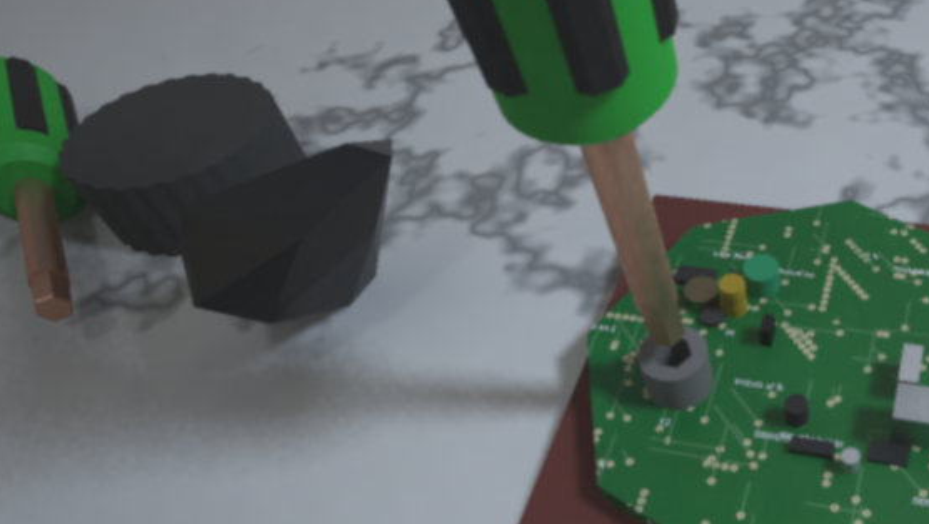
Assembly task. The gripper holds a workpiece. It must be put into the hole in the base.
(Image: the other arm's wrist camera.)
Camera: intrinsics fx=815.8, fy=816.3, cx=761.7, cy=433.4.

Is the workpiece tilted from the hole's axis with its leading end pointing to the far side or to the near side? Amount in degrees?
Far side, 4°
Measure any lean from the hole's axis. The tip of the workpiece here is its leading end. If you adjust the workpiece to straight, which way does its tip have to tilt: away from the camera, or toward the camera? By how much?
Toward the camera, 4 degrees
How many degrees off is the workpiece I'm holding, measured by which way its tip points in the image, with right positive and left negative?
2°
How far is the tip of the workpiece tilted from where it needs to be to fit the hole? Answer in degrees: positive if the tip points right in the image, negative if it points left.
+2°
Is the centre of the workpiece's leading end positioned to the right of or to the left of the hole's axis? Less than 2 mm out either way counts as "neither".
neither
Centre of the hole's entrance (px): (672, 352)
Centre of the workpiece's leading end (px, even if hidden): (666, 332)
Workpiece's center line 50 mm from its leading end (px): (596, 110)
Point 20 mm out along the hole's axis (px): (653, 279)
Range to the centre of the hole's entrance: 15.6 cm
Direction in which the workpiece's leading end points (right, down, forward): [0.08, 0.46, 0.88]
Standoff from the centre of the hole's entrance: 5.9 mm
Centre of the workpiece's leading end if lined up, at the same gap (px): (667, 332)
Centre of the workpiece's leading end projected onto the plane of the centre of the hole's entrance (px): (671, 352)
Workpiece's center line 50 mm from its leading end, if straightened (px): (605, 90)
